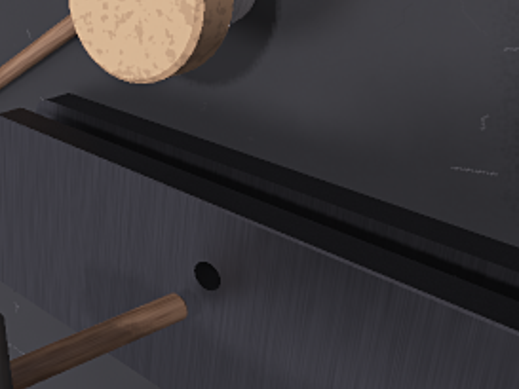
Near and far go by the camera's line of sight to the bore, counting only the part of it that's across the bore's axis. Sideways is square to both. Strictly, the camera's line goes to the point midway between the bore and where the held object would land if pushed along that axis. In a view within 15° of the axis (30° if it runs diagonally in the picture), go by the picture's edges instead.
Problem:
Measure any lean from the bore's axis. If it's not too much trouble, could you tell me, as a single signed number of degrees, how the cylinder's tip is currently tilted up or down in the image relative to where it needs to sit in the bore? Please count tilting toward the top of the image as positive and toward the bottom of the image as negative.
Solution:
-6°

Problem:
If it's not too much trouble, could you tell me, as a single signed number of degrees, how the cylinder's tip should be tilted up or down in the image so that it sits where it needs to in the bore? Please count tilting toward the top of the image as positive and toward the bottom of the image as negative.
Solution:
+6°

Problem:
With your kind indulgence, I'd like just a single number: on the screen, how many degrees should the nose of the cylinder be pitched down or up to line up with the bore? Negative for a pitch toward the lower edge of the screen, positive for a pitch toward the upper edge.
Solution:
+6°

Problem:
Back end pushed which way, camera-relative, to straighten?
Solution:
Toward the camera.

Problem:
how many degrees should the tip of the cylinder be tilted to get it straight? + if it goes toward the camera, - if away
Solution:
-12°

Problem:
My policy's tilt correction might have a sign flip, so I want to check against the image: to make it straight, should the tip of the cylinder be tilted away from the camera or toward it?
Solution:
The tip should be tilted away from the camera.

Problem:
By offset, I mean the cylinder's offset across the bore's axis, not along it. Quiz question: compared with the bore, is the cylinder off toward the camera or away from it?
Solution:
Away from it

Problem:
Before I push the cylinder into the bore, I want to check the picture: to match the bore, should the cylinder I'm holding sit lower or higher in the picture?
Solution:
higher

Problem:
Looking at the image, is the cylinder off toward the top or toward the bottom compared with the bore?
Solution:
It's off toward the bottom of the image.

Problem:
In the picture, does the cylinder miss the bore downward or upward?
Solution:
It misses downward in the picture.
